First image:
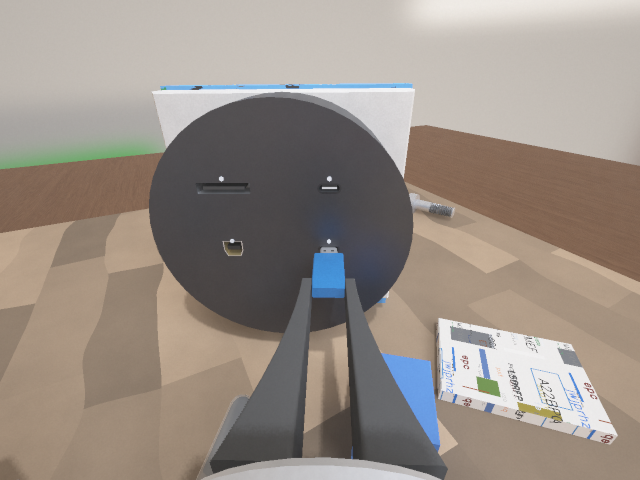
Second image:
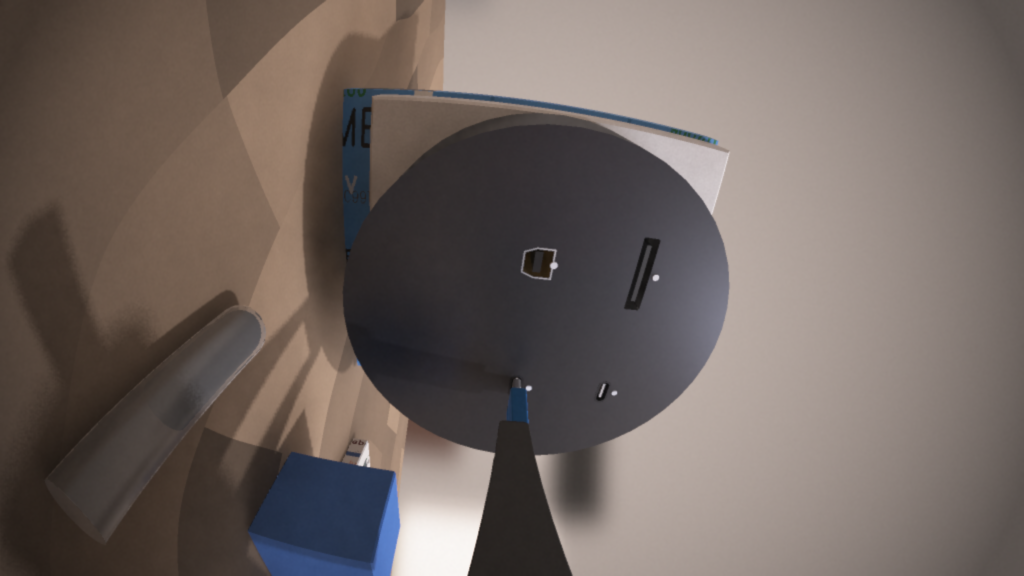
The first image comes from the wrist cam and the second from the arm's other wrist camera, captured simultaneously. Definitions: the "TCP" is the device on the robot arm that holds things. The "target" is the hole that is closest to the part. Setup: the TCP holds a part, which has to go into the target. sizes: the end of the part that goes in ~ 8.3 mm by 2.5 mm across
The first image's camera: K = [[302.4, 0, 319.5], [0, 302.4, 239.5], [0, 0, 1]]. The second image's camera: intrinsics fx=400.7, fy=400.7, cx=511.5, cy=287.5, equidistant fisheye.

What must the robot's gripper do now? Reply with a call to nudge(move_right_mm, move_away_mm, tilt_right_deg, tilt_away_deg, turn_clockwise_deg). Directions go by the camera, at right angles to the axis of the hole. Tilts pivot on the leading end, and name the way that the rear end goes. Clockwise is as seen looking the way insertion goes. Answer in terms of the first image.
nudge(0.1, -0.1, 0, 0, 0)
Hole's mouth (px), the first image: [328, 249]
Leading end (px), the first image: [328, 249]
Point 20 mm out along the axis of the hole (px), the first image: [328, 273]
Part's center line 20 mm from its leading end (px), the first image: [328, 273]
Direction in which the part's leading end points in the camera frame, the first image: [0.03, -0.49, 0.87]
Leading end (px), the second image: [515, 386]
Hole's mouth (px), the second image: [515, 386]
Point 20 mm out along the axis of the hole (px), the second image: [517, 431]
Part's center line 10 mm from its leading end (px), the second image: [516, 407]
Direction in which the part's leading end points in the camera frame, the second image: [-0.01, -0.50, 0.87]
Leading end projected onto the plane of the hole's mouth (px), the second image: [515, 386]
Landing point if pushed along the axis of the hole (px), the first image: [328, 249]
